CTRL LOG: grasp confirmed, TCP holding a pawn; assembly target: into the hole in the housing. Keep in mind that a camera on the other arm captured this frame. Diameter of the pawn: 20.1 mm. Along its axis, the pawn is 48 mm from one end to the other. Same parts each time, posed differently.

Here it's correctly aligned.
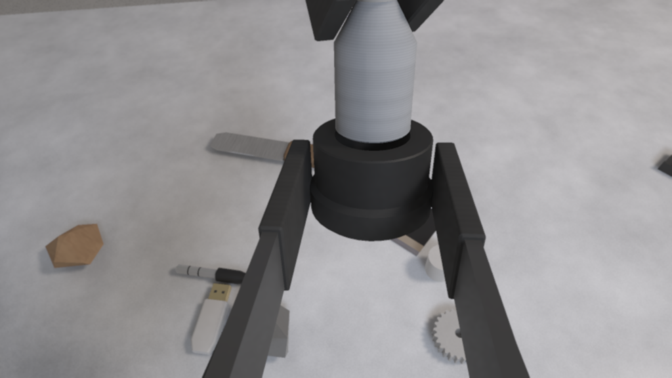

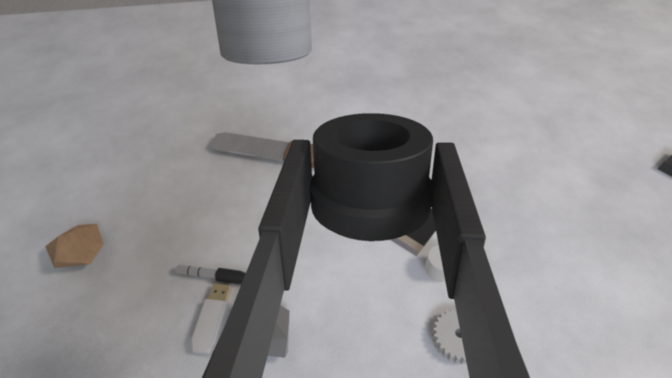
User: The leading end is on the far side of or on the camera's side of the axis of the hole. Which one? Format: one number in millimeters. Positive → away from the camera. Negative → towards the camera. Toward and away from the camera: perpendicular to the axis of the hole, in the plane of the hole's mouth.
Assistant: -8
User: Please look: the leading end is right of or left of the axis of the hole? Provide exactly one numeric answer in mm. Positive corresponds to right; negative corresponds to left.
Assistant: -25
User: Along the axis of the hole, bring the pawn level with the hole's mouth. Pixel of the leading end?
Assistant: (276, 150)

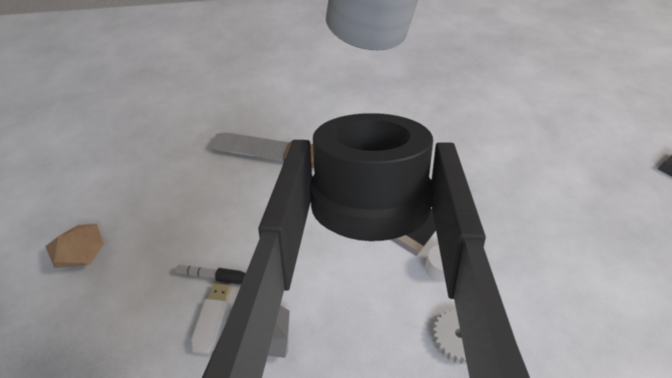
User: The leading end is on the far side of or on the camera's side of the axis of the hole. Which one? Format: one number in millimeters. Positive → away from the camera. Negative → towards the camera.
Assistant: 3
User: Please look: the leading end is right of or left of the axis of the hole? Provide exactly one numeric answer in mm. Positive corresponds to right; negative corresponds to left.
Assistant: -2
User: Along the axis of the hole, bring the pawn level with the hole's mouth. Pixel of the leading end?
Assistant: (364, 130)
